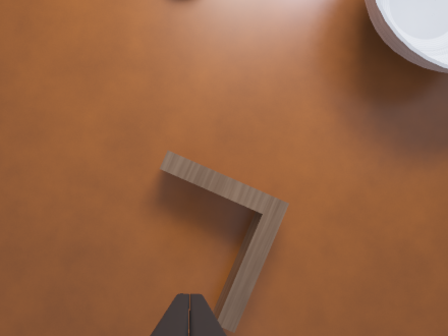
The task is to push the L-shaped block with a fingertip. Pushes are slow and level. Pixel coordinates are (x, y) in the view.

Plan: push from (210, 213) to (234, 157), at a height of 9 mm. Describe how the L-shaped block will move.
It slides, and turns clockwise by about 15° (seen from above).
